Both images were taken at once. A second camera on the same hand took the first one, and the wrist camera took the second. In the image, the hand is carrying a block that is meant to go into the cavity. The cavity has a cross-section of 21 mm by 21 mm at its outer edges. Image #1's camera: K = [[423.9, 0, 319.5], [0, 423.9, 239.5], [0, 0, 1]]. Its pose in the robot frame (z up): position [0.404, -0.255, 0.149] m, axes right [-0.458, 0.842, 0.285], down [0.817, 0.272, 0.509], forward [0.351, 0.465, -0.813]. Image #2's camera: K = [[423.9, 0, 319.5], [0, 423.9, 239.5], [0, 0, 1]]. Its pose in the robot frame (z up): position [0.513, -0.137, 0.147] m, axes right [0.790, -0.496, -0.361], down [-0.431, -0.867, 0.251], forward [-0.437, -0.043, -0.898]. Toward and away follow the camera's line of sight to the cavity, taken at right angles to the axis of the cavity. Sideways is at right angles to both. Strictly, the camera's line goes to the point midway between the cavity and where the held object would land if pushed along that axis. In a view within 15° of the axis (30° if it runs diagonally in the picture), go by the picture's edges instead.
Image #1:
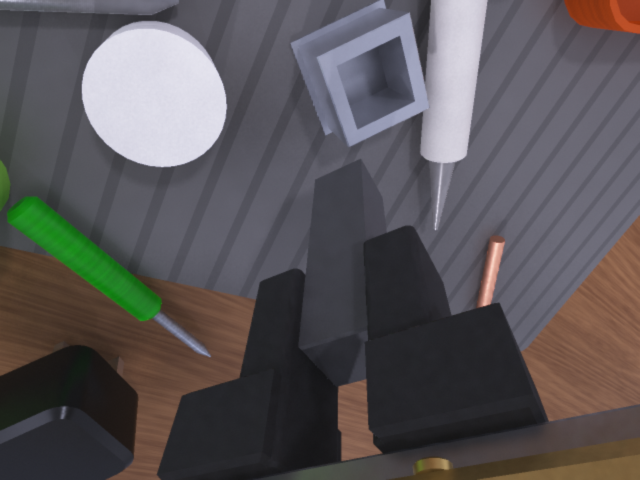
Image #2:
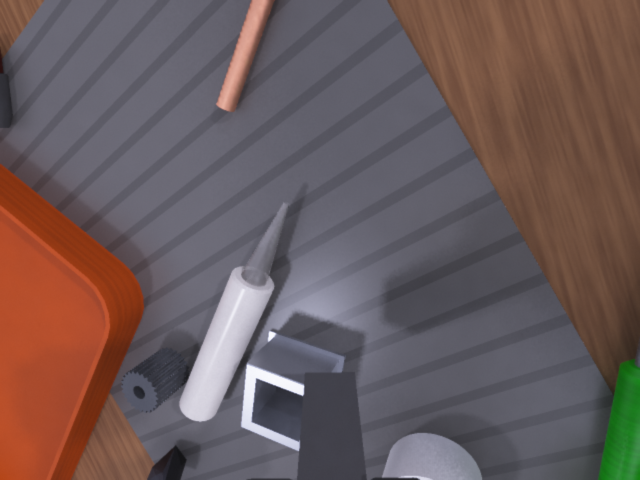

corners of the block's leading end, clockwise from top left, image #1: x=317, y=179, x=360, y=159, x=380, y=195, x=339, y=213
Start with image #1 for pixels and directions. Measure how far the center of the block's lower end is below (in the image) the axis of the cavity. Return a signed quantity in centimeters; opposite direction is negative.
2.9
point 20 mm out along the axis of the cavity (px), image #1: x=407, y=100
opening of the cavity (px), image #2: x=277, y=409
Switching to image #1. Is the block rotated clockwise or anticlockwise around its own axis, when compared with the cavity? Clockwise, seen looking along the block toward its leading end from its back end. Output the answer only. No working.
anticlockwise
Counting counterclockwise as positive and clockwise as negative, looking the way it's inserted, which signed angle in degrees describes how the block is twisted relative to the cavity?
9.2°
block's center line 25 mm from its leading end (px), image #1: x=349, y=237
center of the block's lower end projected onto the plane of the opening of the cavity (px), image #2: x=338, y=377
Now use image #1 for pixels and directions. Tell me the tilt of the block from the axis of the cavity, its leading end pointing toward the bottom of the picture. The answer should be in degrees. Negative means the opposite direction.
-7.9
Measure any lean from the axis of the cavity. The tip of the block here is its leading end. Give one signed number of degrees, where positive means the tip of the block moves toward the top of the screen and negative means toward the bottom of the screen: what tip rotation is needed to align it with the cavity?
-7.9
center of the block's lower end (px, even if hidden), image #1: x=349, y=187
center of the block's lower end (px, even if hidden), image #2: x=330, y=392
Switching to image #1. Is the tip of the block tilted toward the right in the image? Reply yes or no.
yes
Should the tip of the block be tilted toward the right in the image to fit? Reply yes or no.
no
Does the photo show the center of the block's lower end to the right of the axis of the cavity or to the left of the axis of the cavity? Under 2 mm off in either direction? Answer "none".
left
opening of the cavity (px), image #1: x=377, y=84
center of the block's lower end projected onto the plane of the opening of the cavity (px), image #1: x=340, y=176
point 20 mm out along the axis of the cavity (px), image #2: x=250, y=446
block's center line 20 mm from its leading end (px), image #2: x=331, y=438
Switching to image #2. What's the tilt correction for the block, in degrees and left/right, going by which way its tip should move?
19.0° right
